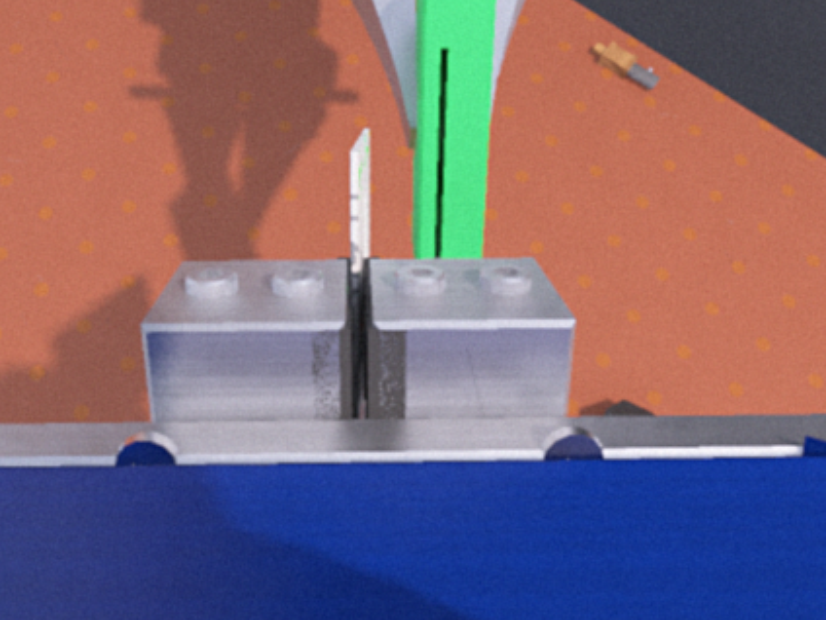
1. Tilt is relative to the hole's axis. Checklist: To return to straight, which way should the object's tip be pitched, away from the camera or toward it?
The tip should be pitched 11° toward the camera.

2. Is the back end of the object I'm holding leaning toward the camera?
Yes.

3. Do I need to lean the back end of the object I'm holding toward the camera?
No.

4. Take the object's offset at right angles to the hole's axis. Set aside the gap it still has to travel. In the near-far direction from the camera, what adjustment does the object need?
Move it nearer the camera.

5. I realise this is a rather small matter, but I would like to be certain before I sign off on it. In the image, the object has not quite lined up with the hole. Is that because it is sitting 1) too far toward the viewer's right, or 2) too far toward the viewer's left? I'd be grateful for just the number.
2

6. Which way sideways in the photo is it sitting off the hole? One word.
left

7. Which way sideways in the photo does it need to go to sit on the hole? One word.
right
